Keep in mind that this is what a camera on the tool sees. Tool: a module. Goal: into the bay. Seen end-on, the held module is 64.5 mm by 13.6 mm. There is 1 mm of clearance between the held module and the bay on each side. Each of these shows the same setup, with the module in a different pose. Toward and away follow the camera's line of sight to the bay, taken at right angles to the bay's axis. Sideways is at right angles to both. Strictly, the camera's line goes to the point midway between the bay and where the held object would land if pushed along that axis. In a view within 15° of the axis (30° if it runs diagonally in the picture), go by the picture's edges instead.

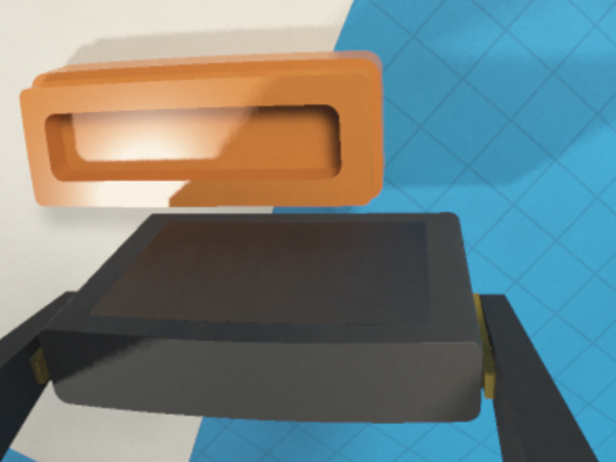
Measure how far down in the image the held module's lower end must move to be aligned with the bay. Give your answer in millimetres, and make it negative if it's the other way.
-19.3
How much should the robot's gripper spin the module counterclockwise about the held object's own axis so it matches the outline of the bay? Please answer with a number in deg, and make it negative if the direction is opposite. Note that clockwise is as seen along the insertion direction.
0
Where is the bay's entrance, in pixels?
(183, 145)
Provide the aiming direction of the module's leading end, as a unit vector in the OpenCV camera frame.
[0.00, -0.30, 0.96]

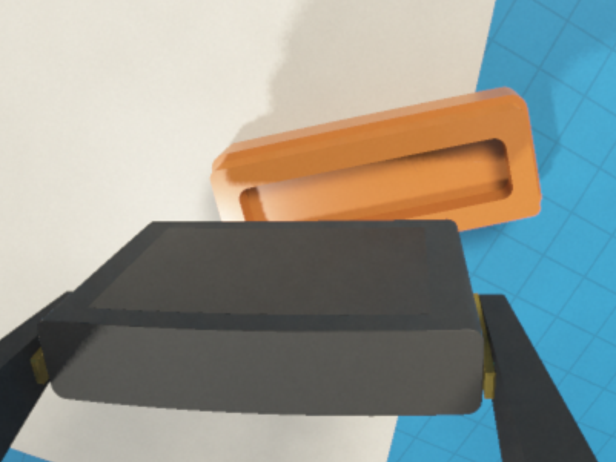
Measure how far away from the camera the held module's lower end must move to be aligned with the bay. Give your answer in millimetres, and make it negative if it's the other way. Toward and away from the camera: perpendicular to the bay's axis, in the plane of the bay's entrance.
-7.1
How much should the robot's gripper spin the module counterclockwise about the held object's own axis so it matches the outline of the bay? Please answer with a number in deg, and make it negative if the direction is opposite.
11
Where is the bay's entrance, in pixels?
(374, 194)
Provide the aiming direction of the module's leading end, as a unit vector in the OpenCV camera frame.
[-0.01, -0.23, 0.97]

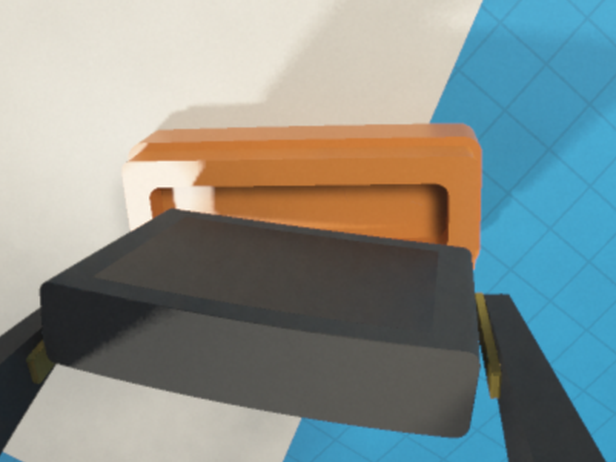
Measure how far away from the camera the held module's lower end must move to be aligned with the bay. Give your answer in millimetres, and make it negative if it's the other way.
-2.5
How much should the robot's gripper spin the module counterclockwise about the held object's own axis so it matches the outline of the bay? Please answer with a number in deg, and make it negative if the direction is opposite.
7
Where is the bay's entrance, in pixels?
(295, 219)
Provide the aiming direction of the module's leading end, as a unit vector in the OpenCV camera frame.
[0.06, -0.17, 0.98]

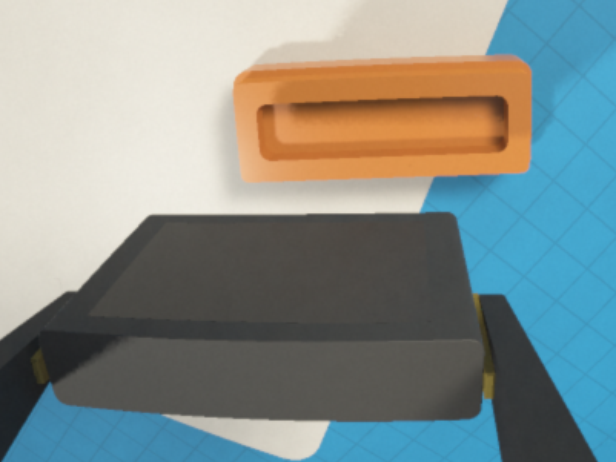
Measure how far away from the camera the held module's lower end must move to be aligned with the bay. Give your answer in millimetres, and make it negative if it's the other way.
-16.7
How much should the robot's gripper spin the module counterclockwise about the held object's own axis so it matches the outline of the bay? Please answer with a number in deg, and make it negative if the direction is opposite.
1
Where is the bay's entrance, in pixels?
(382, 128)
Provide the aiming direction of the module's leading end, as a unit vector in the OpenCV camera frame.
[-0.02, -0.29, 0.96]
